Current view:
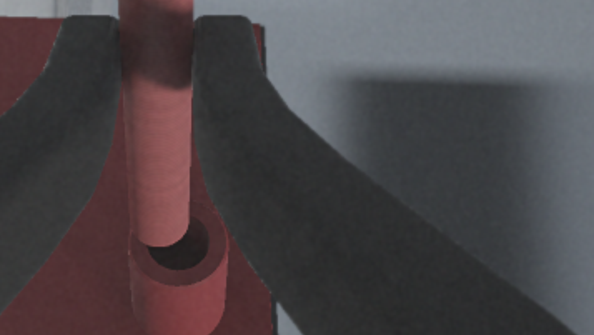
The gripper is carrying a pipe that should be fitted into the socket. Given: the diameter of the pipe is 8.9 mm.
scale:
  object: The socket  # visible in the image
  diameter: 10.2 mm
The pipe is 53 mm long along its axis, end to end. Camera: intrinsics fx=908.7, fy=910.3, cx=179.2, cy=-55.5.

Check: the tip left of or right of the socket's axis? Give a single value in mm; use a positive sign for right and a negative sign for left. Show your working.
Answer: Tip at [159, 219], socket at [178, 240]
Gap along the axis ≈ 10.6 mm
Pushed straight in, it lands at [160, 256]
Its miss has a component of 18.3 px left
Scale that way ≈ 6.27 px/mm
Offset = 18.3 / 6.27 = 2.9 mm
=> -2.9
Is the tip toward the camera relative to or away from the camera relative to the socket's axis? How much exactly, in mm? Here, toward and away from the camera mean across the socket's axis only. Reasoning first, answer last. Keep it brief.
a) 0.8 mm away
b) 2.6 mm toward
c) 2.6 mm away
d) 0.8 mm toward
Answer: Tip at [159, 219], socket at [178, 240]
Gap along the axis ≈ 10.6 mm
Pushed straight in, it lands at [160, 256]
Its miss has a component of 15.2 px toward the camera
Scale that way ≈ 5.74 px/mm
Offset = 15.2 / 5.74 = 2.6 mm
=> b
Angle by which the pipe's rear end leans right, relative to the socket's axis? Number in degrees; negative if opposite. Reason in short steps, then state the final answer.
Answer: Tip at [159, 219]
30 mm back along its center line: [157, 92]
If it were straight, that would be at [155, 92]
The difference has a component of 1.5 px right
At about 7.77 px/mm, that's 1.5 / 7.77 = 0.2 mm
Its rear end leans asin(0.2 / 30) = 0° that way
=> 0
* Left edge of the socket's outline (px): [146, 241]
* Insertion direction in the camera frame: [0.00, 0.75, 0.67]
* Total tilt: 0°
